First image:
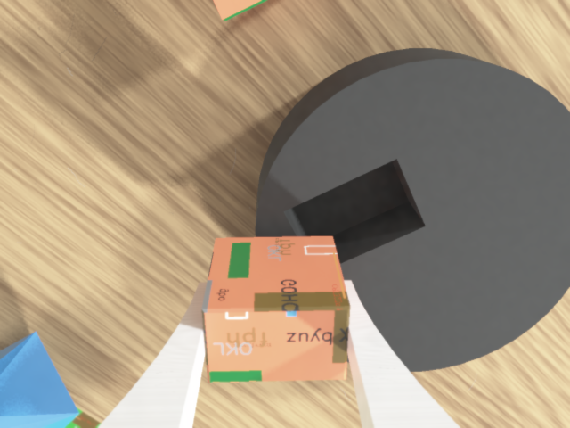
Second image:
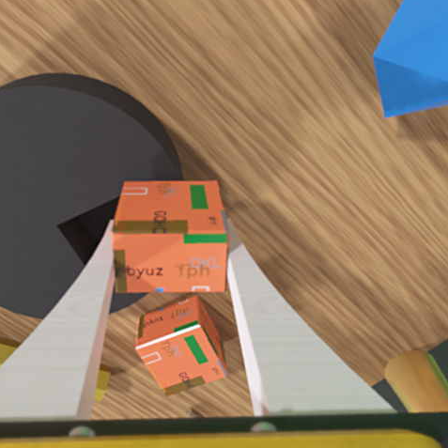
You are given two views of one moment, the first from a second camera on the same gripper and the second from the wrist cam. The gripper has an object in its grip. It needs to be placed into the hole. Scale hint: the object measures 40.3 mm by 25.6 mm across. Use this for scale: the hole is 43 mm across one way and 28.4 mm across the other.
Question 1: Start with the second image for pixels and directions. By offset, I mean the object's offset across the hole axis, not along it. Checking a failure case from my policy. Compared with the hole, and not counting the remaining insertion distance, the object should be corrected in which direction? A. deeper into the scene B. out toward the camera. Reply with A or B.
A
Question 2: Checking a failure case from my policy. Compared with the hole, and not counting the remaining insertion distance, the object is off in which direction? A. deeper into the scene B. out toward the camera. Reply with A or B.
B
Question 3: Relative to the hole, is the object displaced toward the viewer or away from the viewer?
Toward the viewer
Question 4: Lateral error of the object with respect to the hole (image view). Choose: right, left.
Right
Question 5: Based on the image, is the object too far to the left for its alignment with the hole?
No
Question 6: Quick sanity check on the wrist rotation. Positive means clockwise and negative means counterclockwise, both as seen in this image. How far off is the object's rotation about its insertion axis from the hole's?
26°
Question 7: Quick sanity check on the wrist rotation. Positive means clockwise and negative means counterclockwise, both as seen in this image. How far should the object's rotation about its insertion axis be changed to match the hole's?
-26°
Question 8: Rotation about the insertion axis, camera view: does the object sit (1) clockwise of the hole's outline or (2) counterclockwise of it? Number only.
1
